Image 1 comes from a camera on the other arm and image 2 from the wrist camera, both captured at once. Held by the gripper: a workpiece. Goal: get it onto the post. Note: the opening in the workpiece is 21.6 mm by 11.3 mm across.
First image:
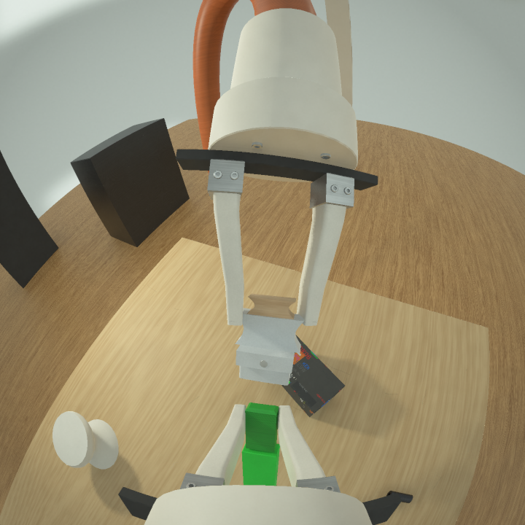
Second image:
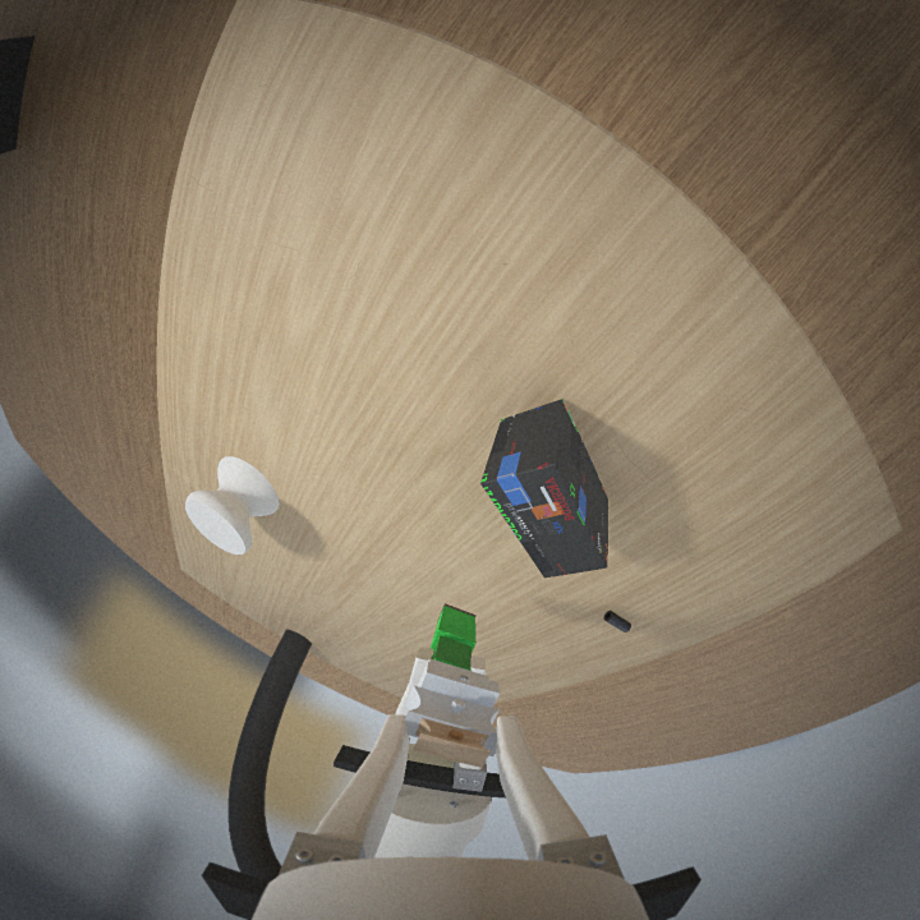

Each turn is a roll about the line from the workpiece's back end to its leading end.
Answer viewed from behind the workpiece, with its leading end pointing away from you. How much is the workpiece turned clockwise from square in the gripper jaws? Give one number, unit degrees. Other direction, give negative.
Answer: 19.1
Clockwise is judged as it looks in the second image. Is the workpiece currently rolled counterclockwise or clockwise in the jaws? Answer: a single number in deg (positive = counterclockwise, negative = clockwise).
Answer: -19.1
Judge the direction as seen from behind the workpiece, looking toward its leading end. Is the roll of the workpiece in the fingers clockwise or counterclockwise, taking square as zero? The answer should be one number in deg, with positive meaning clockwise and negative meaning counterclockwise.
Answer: 19.1
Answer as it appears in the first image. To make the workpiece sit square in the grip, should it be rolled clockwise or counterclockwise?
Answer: Counterclockwise
